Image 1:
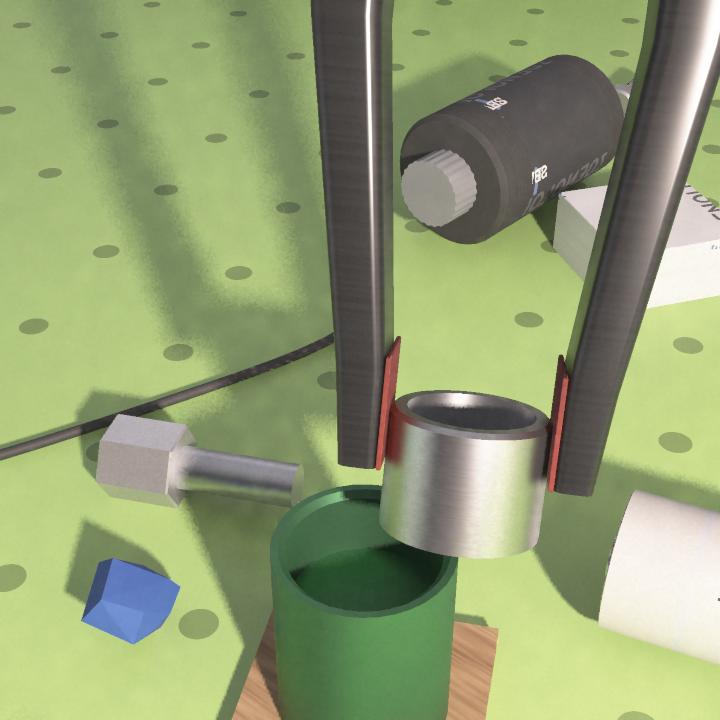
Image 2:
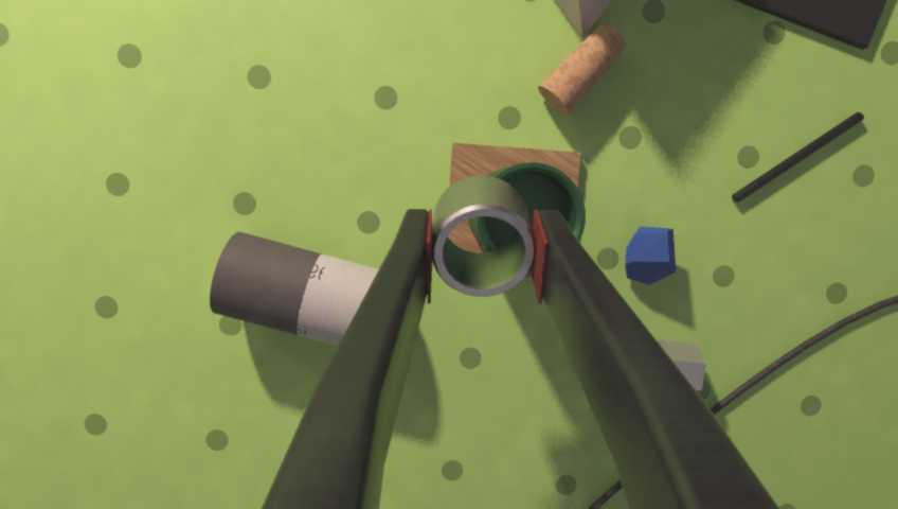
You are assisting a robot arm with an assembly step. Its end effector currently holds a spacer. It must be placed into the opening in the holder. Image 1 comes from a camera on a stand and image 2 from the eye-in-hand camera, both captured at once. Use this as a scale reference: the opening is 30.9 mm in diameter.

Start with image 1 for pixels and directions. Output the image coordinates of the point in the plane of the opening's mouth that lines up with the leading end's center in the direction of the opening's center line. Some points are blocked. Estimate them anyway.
(456, 554)
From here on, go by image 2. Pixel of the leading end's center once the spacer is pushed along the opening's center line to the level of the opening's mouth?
(478, 218)
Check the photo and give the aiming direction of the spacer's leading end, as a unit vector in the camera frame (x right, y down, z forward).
[0.00, -0.48, 0.88]
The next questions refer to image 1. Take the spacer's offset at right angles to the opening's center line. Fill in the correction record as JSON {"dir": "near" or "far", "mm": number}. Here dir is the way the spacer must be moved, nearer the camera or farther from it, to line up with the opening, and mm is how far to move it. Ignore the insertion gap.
{"dir": "far", "mm": 1}
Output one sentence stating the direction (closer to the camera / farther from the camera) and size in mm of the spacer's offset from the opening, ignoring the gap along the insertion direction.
The spacer is 1 mm closer to the camera.
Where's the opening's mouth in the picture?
(364, 546)
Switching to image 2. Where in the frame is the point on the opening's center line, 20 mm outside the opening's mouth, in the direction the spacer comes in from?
(543, 221)
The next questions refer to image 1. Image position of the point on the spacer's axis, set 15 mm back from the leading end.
(467, 450)
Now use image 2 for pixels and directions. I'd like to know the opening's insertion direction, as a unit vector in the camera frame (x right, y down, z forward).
[-0.04, -0.11, 0.99]
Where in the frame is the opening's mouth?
(531, 217)
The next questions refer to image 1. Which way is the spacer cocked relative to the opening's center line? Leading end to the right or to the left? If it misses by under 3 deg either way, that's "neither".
left
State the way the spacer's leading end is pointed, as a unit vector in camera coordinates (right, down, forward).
[-0.09, 0.97, 0.23]
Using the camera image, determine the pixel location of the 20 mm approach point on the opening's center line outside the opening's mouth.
(364, 467)
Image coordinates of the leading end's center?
(458, 526)
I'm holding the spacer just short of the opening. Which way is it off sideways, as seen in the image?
Right.
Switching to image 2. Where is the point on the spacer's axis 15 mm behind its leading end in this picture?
(482, 241)
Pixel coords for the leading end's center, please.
(480, 220)
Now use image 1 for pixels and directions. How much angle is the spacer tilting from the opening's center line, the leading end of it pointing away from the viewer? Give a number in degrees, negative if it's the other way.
-21.9
